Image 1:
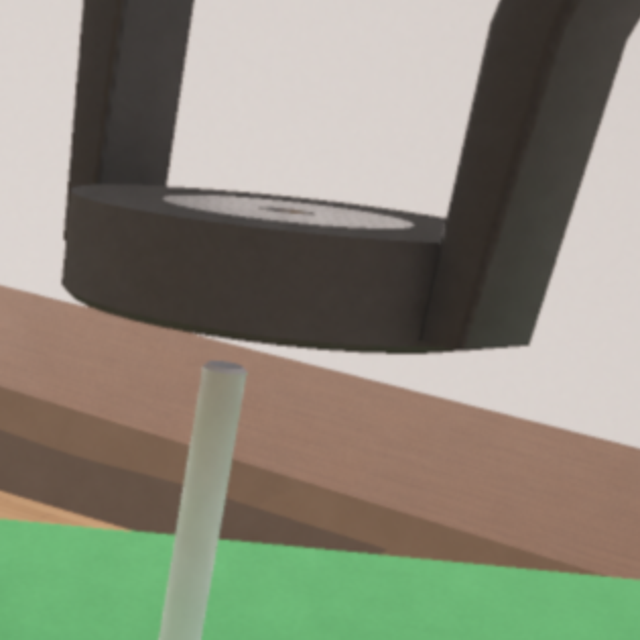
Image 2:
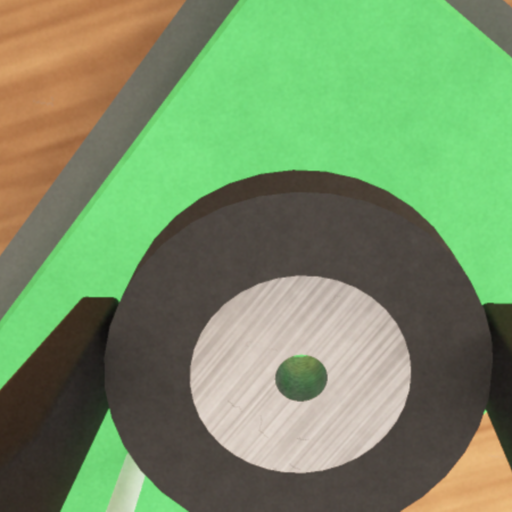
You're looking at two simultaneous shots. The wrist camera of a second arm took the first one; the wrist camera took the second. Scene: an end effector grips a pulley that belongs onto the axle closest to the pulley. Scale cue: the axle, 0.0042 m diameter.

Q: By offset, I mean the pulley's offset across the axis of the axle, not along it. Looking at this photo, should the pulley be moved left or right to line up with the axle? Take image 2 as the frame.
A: It should be moved right.

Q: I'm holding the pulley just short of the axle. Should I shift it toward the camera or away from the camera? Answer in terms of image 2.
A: I should shift it away from the camera.

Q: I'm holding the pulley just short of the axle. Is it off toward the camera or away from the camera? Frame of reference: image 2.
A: It's off toward the camera.

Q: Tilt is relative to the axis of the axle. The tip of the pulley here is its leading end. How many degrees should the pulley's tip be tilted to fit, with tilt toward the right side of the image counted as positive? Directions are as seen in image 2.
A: 2°

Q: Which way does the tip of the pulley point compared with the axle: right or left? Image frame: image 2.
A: Left
